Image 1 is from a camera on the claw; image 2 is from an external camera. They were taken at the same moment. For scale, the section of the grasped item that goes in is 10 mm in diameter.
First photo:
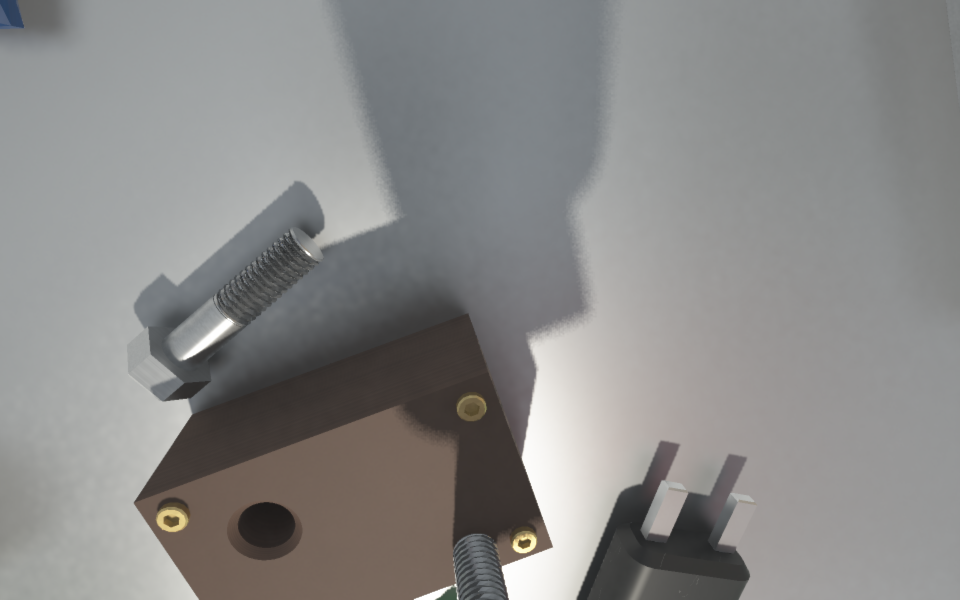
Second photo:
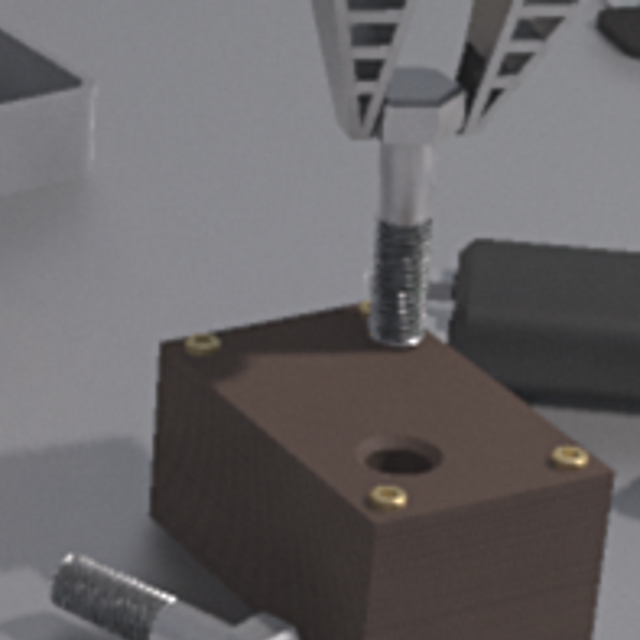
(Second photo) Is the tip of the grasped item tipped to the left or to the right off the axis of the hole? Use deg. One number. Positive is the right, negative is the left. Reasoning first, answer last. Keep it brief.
Tip at (396, 334)
30 mm back along its center line: (406, 174)
If it were straight, that would be at (412, 173)
The difference has a component of 5.7 px to the left
At about 5.9 px/mm, that's 5.7 / 5.9 = 1.0 mm
Its tail end leans asin(1.0 / 30) = 2° that way, so its tip points to the right
Final answer: 2
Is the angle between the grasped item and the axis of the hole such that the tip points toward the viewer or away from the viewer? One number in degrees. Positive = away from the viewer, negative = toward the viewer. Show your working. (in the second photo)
Tip at (396, 334)
30 mm back along its center line: (406, 174)
If it were straight, that would be at (412, 173)
The difference has a component of 1.5 px toward the viewer
At about 2.32 px/mm, that's 1.5 / 2.32 = 0.6 mm
Its tail end leans asin(0.6 / 30) = 1° that way, so its tip points away from the viewer
Final answer: 1
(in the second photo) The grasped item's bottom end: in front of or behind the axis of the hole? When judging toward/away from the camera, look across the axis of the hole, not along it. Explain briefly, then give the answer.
The second photo: tip at (396, 334), hole at (399, 455)
The first photo: tip at (475, 551), hole at (265, 530)
Let g be the gap along the axis, d the offset away from the second photo's camera, and s the offset to the right in the second photo
s ≈ -2.6 mm
In the second photo it looks 20.7 mm out along the axis: 0.89 g + 0.45 d = 20.7
In the first photo it looks 43.2 mm across the axis (right is positive): 1.0 d + 0.08 s = 43.2
Solving: g = 1.3 mm, d = 43.4 mm
Final answer: Behind
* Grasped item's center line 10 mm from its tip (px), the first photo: (480, 585)
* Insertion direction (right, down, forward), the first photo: [-0.13, -0.31, 0.94]
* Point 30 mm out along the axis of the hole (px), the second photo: (416, 287)
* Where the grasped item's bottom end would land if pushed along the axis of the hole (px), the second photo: (395, 340)
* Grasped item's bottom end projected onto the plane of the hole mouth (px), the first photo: (474, 547)
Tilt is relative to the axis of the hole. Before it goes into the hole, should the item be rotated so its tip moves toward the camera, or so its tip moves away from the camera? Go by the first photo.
It should be rotated so its tip moves toward the camera.
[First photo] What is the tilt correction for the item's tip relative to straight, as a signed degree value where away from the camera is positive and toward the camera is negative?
-2°
